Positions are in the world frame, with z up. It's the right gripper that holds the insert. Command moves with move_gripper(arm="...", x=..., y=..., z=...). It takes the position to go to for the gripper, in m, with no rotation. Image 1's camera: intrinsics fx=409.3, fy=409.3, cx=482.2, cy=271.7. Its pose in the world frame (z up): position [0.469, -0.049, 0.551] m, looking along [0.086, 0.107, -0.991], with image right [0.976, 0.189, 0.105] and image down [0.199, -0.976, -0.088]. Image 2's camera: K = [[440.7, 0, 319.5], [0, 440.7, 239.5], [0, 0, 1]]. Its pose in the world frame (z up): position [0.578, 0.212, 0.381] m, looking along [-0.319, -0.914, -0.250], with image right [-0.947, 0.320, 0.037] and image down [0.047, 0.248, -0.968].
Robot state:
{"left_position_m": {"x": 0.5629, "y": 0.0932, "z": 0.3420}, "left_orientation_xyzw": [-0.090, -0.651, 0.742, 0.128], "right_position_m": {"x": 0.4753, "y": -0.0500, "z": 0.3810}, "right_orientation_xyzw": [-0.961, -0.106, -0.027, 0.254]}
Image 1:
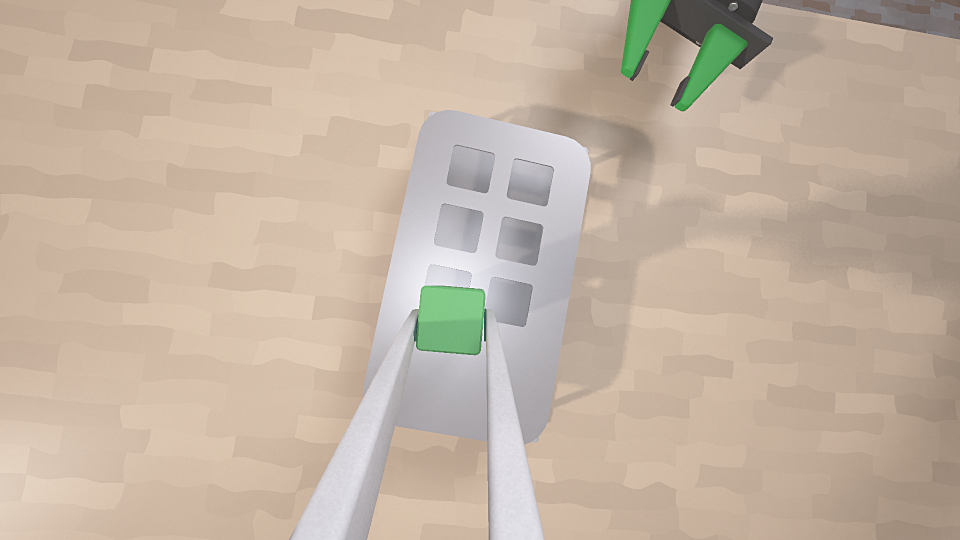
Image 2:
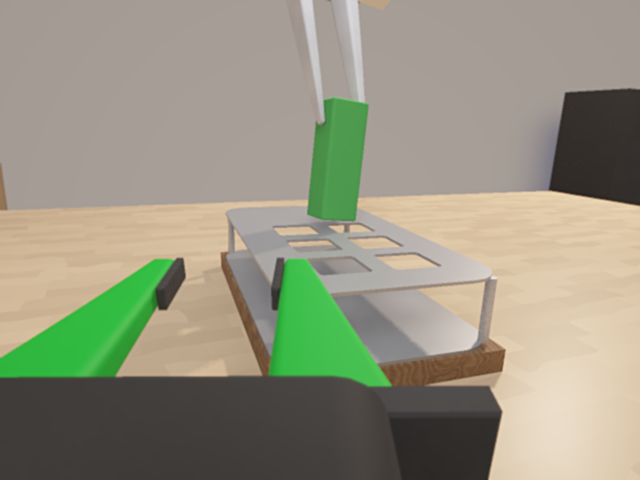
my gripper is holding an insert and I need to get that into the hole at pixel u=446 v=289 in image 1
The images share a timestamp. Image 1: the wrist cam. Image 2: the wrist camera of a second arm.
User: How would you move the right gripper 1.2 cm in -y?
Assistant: move_gripper(arm="right", x=0.4753, y=-0.0620, z=0.3810)

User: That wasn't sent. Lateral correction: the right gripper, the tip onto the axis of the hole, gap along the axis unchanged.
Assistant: move_gripper(arm="right", x=0.4655, y=-0.0406, z=0.3810)

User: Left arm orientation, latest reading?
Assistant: [-0.090, -0.651, 0.742, 0.128]
